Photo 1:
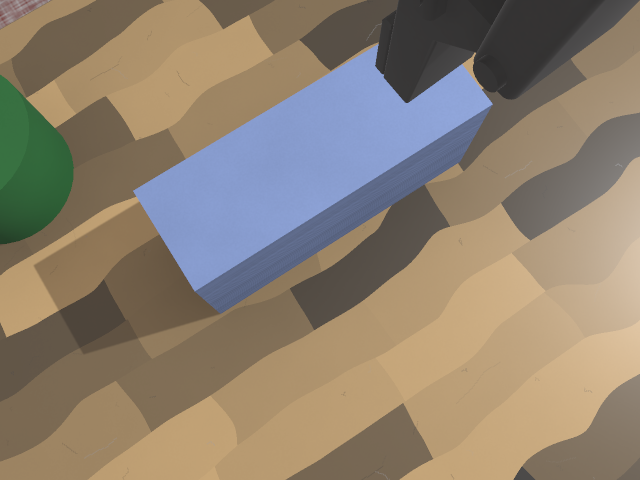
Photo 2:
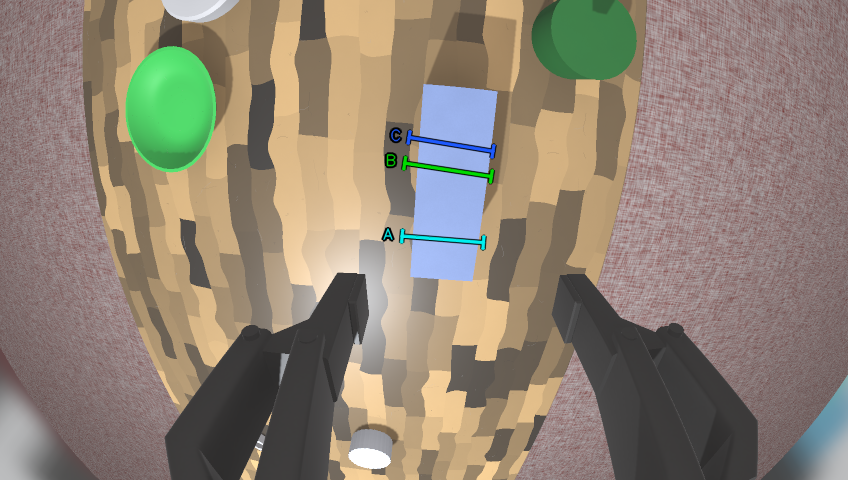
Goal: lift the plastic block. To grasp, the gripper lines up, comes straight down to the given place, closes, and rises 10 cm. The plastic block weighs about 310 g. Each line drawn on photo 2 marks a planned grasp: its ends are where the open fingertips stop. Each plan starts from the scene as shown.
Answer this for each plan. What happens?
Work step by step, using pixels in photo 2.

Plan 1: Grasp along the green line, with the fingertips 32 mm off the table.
Open fingertips: (404, 163) and (491, 176)
Way in: clear.
The fingers overlap it by 29 mm from their tips.
Width at the pads: 43 mm
Once gripped, the pads press on it head-on.
Weight: about 310 g
Center of mass: (448, 178), 7 mm horizontally from the middle of where it's gripped
The pads can hold that.
Answer: It's held firmly, and lifts cleanly.

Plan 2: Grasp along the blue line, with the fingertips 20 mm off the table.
Open fingertips: (409, 137) and (492, 151)
Way in: clear.
The fingers overlap it by 42 mm from their tips.
Width at the pads: 44 mm
Once gripped, the pads press on it about 5° from head-on.
Weight: about 310 g
Center of mass: (448, 178), 22 mm horizontally from the middle of where it's gripped
The pads can hold that.
Answer: It's held firmly, and lifts cleanly.
